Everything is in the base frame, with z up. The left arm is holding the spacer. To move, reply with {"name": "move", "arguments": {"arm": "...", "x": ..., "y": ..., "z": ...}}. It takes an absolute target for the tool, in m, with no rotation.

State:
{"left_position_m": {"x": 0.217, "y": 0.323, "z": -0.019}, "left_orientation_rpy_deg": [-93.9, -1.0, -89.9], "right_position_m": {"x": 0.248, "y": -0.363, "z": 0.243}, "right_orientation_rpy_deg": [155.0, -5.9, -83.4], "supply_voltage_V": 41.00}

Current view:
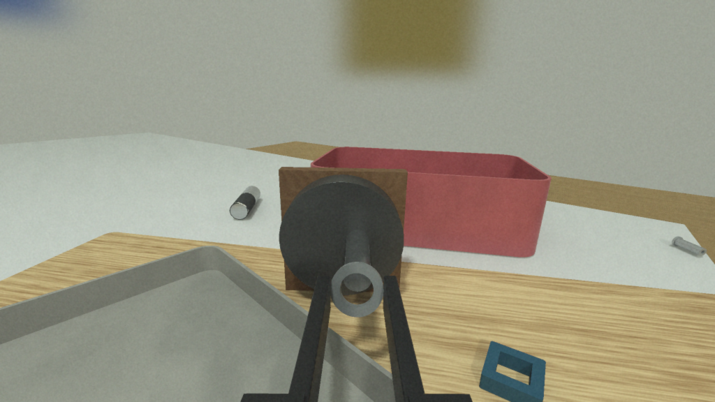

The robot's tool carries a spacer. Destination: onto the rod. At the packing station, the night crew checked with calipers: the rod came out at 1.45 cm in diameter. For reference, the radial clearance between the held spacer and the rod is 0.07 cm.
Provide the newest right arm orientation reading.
[155.0, -5.9, -83.4]
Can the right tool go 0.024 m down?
{"name": "move", "arguments": {"arm": "right", "x": 0.248, "y": -0.363, "z": 0.219}}
